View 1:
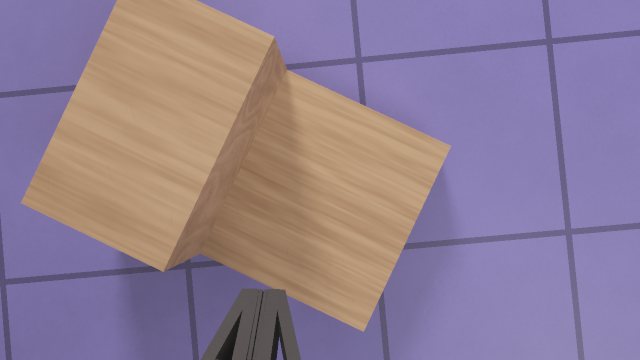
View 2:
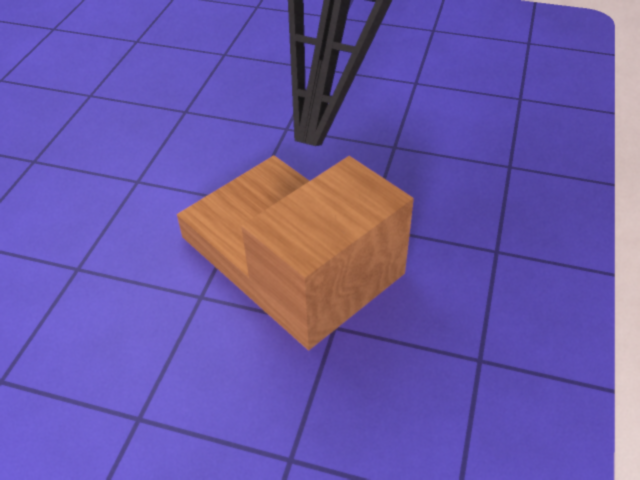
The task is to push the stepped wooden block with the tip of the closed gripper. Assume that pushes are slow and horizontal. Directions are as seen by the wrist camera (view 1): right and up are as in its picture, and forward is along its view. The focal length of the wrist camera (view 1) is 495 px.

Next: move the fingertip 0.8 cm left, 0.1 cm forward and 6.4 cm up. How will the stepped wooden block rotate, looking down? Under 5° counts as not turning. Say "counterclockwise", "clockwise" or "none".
counterclockwise

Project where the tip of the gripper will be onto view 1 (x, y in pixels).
(232, 27)

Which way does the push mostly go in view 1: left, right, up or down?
up

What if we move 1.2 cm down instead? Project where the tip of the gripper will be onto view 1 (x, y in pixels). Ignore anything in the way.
(264, 352)

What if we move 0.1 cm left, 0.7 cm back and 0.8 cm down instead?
(256, 348)
